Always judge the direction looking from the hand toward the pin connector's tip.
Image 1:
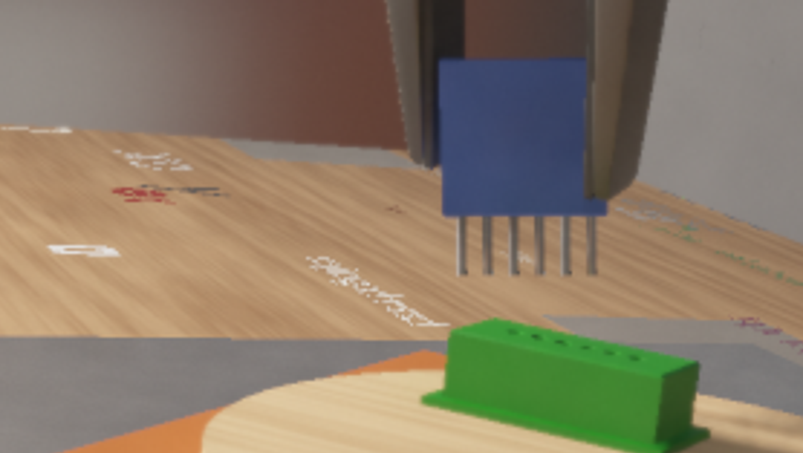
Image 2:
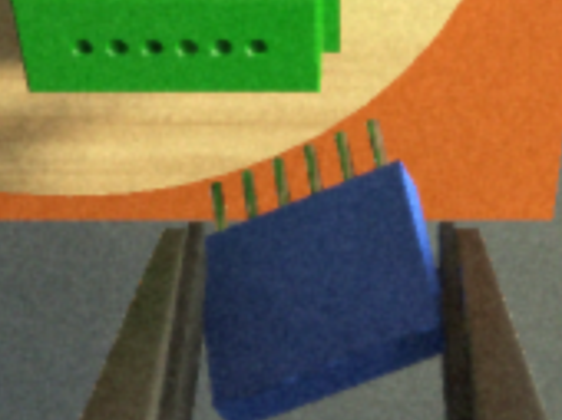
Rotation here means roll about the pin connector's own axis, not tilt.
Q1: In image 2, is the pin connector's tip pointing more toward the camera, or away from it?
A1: Away
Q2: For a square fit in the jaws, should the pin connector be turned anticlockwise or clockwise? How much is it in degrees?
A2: Clockwise, 22 deg
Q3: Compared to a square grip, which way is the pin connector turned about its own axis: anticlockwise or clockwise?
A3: Anticlockwise
